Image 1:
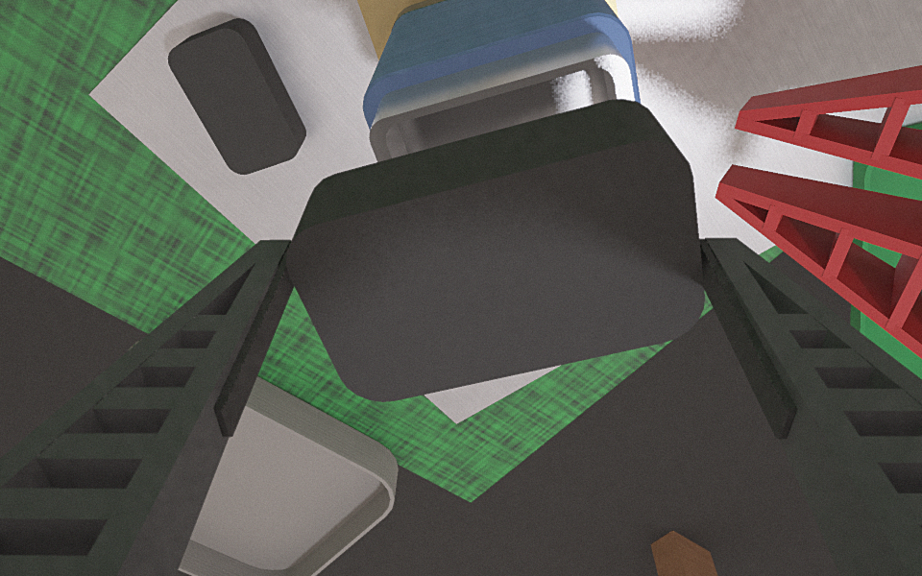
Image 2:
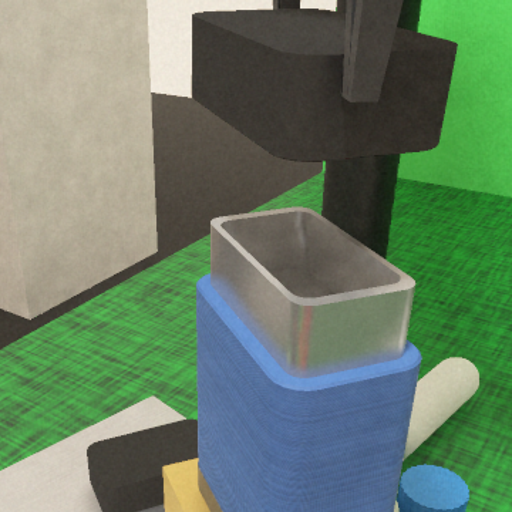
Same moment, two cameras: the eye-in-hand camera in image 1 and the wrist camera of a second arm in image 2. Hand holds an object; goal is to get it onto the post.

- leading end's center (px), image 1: (494, 230)
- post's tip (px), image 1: (508, 154)
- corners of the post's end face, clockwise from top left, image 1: (362, 124), (626, 48), (647, 183), (409, 243)
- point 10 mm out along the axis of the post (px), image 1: (510, 175)
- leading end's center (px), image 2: (301, 117)
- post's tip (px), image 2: (302, 248)
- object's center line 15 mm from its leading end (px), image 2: (308, 42)
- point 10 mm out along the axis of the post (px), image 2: (305, 207)
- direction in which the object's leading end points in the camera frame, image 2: [-0.01, 0.85, 0.53]
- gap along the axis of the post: 28.9 mm
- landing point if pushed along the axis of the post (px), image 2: (293, 243)
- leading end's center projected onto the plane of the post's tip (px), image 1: (491, 161)
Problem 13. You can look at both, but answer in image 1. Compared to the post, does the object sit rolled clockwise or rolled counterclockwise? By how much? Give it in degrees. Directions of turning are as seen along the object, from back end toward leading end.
clockwise, 1°
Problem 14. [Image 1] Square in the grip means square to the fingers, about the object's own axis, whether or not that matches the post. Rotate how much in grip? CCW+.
-14°
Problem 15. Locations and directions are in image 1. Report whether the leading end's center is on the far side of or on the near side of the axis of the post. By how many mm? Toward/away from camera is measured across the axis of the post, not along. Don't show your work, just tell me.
far side, 1.2 mm
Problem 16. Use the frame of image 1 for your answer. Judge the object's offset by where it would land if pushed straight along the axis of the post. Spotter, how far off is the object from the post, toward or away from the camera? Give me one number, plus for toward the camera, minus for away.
-1.2 mm
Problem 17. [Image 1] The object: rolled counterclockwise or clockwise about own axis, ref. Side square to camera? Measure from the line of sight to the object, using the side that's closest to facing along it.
counterclockwise
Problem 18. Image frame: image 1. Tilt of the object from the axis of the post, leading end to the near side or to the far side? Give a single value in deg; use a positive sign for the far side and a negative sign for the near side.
1
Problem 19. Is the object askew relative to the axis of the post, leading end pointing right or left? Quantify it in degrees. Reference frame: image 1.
left, 2°
